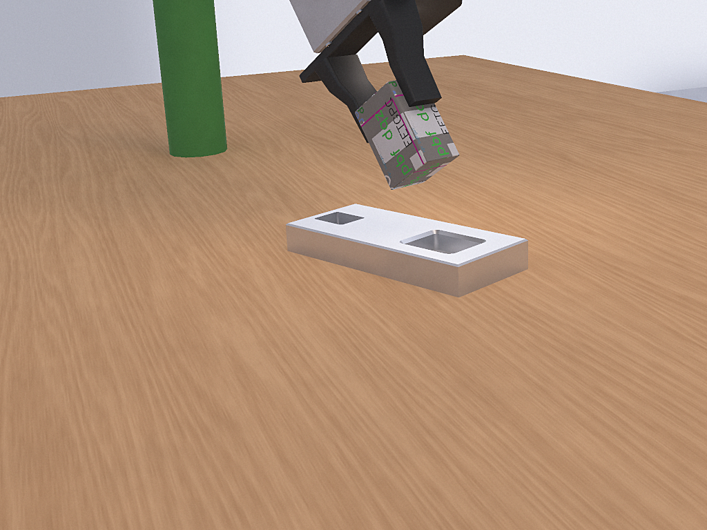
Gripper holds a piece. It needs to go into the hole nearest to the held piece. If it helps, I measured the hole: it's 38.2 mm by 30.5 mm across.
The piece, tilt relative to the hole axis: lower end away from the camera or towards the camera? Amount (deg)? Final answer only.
Towards, 26°

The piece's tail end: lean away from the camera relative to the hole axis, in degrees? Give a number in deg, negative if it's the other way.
26

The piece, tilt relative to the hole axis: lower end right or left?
Right

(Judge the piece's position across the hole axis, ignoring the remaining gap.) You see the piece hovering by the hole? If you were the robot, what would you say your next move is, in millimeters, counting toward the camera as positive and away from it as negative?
+11.7 mm

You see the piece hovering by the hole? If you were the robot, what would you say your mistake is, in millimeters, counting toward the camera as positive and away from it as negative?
-11.7 mm

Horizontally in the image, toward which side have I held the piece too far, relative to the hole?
The left.

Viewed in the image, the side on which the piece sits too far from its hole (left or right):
Left

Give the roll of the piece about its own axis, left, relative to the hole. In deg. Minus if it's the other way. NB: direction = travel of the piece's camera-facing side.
0

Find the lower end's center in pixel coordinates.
(425, 172)

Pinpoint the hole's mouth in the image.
(442, 241)

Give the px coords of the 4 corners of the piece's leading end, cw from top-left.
(389, 190), (427, 161), (461, 154), (423, 182)

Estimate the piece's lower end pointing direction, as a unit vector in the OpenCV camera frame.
[0.41, 0.90, -0.16]

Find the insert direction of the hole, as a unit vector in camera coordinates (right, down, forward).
[0.05, 0.95, 0.31]

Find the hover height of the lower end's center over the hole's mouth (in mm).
38.6 mm

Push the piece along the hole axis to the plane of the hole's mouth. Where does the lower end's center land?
(427, 236)
